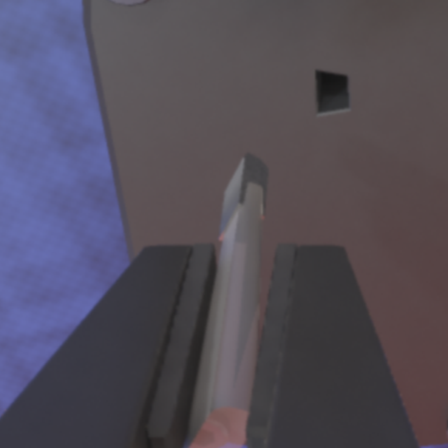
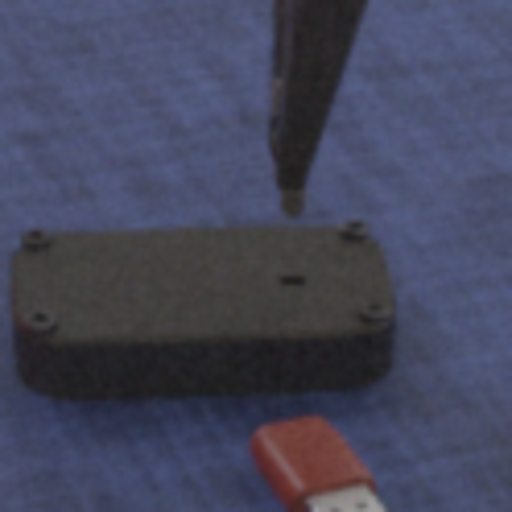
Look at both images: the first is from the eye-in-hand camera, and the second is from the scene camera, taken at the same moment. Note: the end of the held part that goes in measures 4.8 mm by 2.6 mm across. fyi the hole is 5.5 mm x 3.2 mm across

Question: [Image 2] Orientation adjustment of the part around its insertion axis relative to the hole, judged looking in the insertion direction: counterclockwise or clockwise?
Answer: counterclockwise

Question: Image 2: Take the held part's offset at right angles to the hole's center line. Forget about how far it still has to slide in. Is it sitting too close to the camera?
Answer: No

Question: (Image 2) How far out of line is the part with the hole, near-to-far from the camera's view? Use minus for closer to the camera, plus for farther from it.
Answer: +7 mm
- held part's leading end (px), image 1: (249, 163)
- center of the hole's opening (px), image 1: (332, 93)
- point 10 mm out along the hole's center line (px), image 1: (325, 160)
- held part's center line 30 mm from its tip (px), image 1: (218, 438)
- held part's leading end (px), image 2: (292, 217)
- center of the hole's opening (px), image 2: (293, 280)
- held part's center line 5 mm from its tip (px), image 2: (292, 196)
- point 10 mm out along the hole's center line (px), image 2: (294, 237)
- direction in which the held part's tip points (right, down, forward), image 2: [-0.04, 0.80, 0.60]
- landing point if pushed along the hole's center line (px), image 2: (290, 263)
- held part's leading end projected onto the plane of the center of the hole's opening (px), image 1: (262, 91)

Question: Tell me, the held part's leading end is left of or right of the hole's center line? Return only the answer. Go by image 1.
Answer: left

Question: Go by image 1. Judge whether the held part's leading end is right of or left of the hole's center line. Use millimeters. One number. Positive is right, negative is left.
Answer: -7

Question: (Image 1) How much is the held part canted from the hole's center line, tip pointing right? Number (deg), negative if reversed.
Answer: -2
